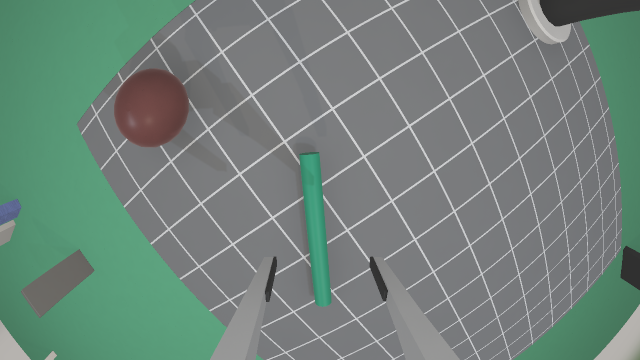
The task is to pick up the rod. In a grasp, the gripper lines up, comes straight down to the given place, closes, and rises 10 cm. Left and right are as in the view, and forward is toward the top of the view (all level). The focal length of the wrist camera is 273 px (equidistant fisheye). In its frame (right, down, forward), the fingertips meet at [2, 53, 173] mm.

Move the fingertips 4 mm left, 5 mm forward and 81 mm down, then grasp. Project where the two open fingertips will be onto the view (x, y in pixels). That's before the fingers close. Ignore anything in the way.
[282, 213] and [348, 214]

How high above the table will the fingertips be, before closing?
16 mm

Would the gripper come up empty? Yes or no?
Yes

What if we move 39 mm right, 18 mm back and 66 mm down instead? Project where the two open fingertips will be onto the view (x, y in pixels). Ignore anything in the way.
[329, 242] and [394, 240]

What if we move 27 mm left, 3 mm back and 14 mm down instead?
[242, 253] and [327, 255]

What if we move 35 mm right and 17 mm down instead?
[329, 249] and [411, 247]

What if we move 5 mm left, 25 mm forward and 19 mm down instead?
[270, 216] and [359, 217]
